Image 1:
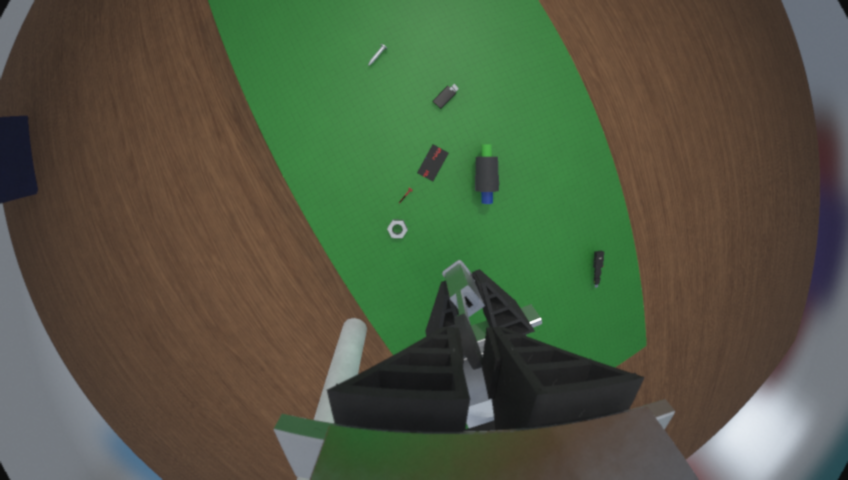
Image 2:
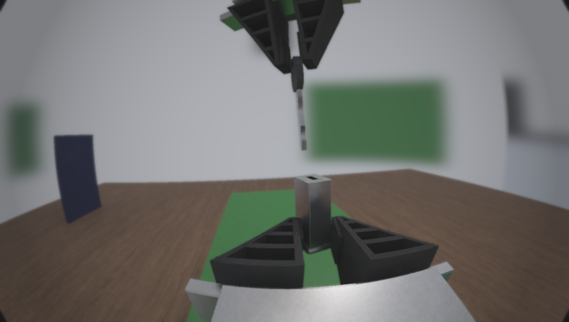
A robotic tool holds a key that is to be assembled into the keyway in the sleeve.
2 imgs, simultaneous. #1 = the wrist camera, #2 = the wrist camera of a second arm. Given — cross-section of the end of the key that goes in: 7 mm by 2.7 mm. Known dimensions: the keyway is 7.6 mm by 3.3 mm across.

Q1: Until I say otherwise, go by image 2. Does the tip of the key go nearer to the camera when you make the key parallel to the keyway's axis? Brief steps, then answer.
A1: If it were straight, the key would be seen about 85° from end-on
It's seen about 88° from end-on
Its tail end leans 88 - 85 = 3° further from the camera, so its tip points nearer to the camera
Answer: no
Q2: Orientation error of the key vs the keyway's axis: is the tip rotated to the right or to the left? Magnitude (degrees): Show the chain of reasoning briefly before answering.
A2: Tip at (303, 150)
50 mm back along its center line: (295, 63)
If it were straight, that would be at (299, 61)
The difference has a component of 3.7 px to the left
At about 1.77 px/mm, that's 3.7 / 1.77 = 2.1 mm
Its tail end leans asin(2.1 / 50) = 2° that way, so its tip points to the right
Answer: 2° right
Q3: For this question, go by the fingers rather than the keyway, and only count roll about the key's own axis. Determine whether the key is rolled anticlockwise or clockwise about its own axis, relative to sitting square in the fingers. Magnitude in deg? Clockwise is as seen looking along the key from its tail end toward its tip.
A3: 25° anticlockwise
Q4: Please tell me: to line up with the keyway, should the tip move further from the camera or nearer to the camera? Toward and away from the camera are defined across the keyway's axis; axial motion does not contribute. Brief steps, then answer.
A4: Image 2: tip at (303, 150), keyway at (312, 178)
Image 1: tip at (460, 293), keyway at (467, 302)
Let g be the gap along the axis, d the offset away from image 2's camera, and s the offset to the right in image 2
s ≈ -3.8 mm
In image 2 it looks 15.2 mm out along the axis: 0.97 g + 0.22 d = 15.2
In image 1 it looks -5.2 mm out along the axis: 0.5 g - 0.86 d + 0.1 s = -5.2
Solving: g = 12.7 mm, d = 13.0 mm
Answer: nearer
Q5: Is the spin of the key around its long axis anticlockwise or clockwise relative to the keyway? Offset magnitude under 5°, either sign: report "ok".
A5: clockwise
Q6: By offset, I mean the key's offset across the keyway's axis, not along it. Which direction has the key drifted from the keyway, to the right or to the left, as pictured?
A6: It has drifted to the left.
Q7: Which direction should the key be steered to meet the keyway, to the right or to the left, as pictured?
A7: It should be steered to the right.
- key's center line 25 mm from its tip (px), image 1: (464, 317)
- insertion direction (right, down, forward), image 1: [-0.02, -0.28, 0.96]
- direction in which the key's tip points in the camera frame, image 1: [0.03, -0.25, 0.97]
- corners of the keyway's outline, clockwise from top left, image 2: (305, 177), (311, 176), (318, 179), (312, 180)
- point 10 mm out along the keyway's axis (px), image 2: (311, 157)
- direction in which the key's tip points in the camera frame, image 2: [0.08, 0.99, 0.08]
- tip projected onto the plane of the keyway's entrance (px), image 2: (304, 173)
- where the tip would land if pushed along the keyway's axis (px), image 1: (456, 283)
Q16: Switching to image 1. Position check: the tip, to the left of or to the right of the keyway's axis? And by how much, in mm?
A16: 2.4 mm left
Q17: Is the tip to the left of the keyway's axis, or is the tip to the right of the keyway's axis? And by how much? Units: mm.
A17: 2.4 mm left
